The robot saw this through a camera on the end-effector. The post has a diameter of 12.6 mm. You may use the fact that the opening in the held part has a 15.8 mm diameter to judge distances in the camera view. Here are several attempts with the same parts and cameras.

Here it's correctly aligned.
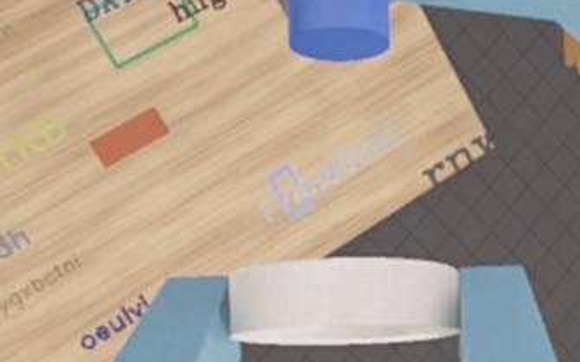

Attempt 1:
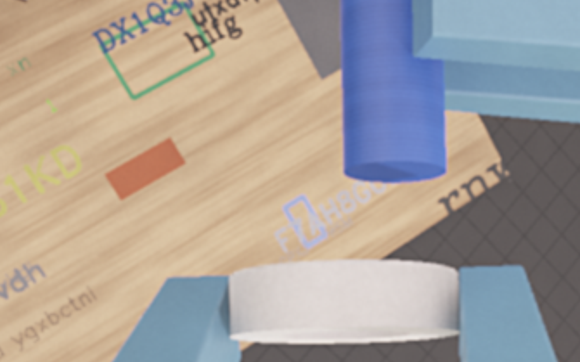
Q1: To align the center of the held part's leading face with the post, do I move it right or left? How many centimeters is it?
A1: 0.63 cm right
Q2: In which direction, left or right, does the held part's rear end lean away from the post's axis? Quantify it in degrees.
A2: 0°
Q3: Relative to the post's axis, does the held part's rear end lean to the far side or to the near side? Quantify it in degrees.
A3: 0°
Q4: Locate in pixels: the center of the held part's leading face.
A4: [345, 275]
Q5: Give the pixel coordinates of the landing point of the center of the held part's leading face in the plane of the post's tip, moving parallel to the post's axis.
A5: [343, 173]
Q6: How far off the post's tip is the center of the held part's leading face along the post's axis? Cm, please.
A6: 1.24 cm

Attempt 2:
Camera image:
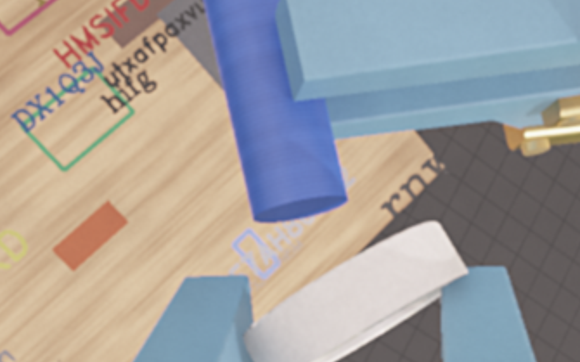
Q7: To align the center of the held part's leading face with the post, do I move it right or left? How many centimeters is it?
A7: 0.28 cm left
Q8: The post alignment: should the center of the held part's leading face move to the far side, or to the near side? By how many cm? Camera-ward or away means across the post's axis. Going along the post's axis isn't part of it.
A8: 0.94 cm to the far side
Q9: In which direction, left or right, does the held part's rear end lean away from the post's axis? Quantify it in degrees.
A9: 18° right
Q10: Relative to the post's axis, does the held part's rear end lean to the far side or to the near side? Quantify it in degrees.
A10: 0°
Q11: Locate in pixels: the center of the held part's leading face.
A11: [340, 280]
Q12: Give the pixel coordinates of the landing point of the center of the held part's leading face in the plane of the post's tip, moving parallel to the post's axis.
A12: [319, 190]
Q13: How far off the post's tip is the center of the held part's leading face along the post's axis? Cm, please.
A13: 1.13 cm

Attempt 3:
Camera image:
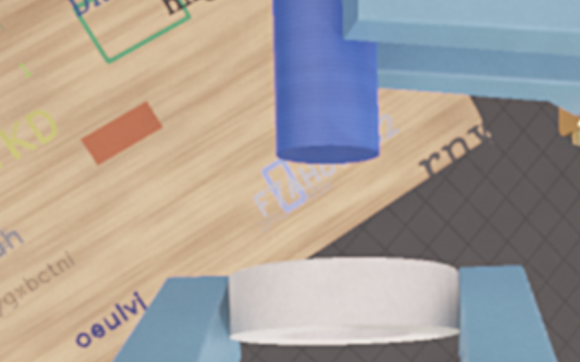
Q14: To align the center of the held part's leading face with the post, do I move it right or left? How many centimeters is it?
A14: 0.16 cm left
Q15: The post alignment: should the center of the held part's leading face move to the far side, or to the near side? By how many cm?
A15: 0.02 cm to the far side
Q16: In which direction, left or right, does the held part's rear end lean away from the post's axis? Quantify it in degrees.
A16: 0°
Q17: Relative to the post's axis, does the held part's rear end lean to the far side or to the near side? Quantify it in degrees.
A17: 3° to the near side
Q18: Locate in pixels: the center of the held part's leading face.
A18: [344, 274]
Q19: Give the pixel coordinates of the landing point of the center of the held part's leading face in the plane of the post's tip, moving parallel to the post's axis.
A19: [341, 154]
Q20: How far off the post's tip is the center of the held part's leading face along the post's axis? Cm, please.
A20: 1.46 cm

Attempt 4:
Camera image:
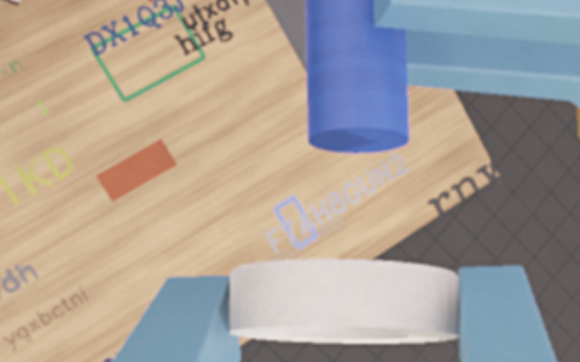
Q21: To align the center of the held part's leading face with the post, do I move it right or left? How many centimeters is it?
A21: 0.19 cm right
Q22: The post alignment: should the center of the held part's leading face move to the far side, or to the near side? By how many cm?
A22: 0.21 cm to the far side
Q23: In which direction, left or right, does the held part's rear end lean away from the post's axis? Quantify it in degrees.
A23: 2° left
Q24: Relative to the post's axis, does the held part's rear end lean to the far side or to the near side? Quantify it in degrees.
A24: 1° to the far side
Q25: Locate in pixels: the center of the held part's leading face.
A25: [346, 274]
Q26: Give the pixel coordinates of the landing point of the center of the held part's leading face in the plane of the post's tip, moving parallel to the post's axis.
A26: [342, 137]
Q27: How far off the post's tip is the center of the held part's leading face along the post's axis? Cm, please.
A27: 1.70 cm
